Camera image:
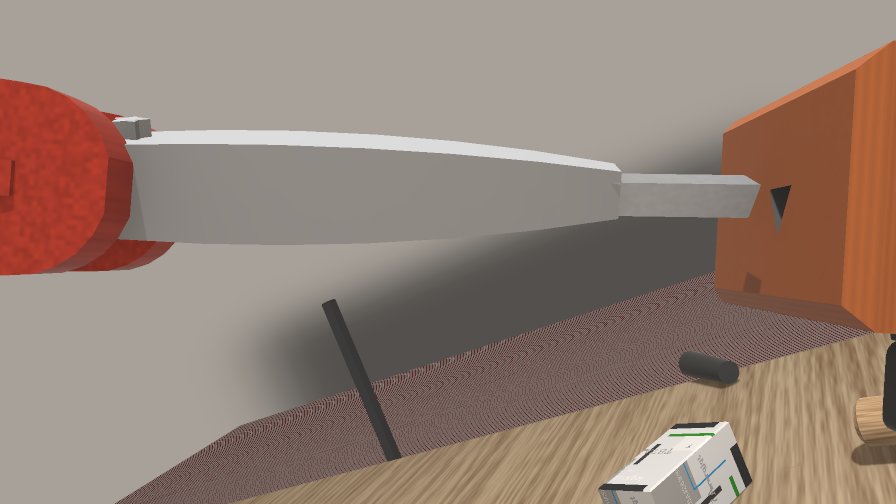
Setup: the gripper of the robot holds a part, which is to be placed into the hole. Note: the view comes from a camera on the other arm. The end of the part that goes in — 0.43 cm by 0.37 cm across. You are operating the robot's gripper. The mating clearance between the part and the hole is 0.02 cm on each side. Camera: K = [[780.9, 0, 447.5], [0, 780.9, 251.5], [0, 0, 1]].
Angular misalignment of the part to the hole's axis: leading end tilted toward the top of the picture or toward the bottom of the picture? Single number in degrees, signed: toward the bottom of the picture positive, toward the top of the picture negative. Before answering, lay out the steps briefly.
Leading end at (751, 192)
50 mm back along its center line: (226, 185)
If it were straight, that would be at (229, 162)
The difference has a component of 22.9 px toward the bottom of the picture
At about 10.4 px/mm, that's 22.9 / 10.4 = 2.2 mm
Its back end leans asin(2.2 / 50) = 3° that way, so its leading end points toward the top of the picture
Answer: -3
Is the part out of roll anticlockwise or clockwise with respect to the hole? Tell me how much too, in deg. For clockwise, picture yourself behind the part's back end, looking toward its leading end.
clockwise, 17 degrees
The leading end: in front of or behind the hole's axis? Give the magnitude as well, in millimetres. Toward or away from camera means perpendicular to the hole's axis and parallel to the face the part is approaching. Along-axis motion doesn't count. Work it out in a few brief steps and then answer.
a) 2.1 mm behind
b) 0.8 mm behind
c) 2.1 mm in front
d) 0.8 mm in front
Leading end at (751, 192), hole at (779, 203)
Gap along the axis ≈ 1.8 mm
Pushed straight in, it lands at (771, 193)
Its miss has a component of 8.5 px away from the viewer
Scale that way ≈ 4.04 px/mm
Offset = 8.5 / 4.04 = 2.1 mm
Answer: a
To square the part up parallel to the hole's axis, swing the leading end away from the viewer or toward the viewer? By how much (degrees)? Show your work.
If it were straight, the part would be seen about 71° from end-on
It's seen about 70° from end-on
Its back end leans 71 - 70 = 1° toward the viewer, so its leading end points away from the viewer
Answer: toward, 1 degree
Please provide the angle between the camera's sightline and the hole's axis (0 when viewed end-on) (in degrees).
69 degrees
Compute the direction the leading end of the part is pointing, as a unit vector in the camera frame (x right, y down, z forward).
[1.00, 0.02, -0.03]
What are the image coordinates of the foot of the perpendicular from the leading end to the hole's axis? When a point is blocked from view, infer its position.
(758, 202)
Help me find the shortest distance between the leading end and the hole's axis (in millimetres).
2.3 mm
